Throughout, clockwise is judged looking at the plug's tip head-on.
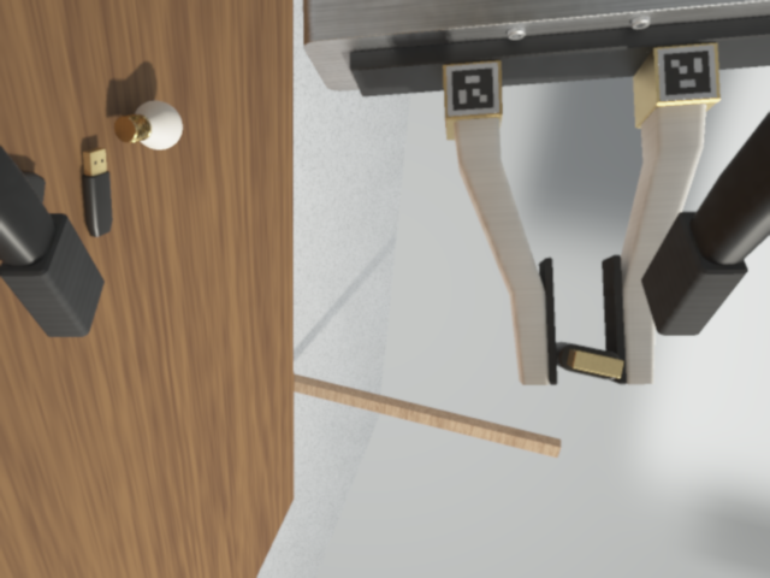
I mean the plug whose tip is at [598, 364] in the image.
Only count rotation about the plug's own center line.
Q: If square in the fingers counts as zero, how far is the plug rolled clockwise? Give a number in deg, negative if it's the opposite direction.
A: 13.8

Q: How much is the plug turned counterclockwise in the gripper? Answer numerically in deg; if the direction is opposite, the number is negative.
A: -13.8
